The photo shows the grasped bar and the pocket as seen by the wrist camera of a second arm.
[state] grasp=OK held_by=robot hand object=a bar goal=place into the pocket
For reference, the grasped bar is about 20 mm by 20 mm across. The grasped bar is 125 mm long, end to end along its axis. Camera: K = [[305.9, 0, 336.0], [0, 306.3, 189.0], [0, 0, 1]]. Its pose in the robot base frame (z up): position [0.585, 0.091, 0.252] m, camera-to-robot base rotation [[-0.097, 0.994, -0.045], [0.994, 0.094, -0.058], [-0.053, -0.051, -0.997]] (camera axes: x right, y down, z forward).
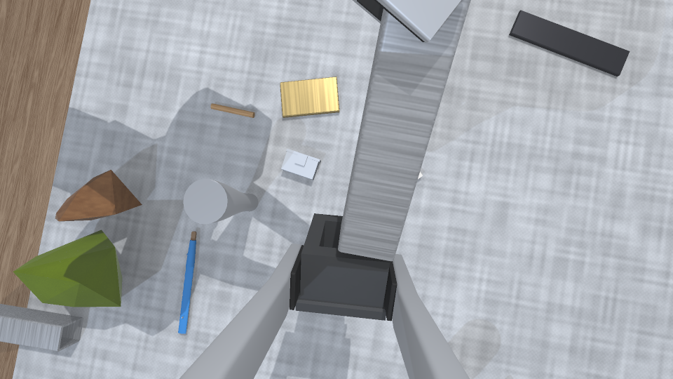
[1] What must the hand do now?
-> Tilt the bar's tail end 6 degrees left, pivoting on its tip. Move the bar 7.4 mm left and 9.3 mm farther from the camera. Then slide it straight in.
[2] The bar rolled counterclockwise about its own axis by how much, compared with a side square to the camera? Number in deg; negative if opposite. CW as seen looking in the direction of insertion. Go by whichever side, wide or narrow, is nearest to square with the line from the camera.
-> 8
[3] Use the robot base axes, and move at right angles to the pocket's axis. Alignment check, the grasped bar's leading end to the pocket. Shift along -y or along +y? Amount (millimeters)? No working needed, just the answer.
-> -y, 7.2 mm
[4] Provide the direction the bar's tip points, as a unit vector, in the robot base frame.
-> [0.89, -0.10, -0.45]
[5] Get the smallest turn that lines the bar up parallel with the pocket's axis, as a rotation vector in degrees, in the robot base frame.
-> [2, -2, 5]
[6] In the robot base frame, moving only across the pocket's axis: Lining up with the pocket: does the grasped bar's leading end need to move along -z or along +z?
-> -z
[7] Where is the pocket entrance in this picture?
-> [347, 234]
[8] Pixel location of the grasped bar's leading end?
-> [365, 240]
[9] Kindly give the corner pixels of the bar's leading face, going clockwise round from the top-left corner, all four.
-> [341, 222], [389, 231], [394, 261], [337, 251]
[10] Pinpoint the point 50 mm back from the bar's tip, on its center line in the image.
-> [397, 107]
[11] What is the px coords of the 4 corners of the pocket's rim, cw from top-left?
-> [325, 220], [371, 225], [373, 251], [319, 246]
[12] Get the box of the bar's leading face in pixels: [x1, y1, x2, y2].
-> [337, 222, 394, 261]
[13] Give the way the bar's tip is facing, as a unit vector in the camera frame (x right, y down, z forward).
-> [-0.16, 0.89, 0.42]
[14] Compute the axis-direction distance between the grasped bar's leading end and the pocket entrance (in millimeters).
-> 4.1 mm
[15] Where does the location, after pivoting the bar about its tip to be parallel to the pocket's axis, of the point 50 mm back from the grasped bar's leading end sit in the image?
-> [381, 104]
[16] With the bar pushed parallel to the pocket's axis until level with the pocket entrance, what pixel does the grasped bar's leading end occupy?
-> [364, 249]
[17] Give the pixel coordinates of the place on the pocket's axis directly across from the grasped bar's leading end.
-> [348, 226]
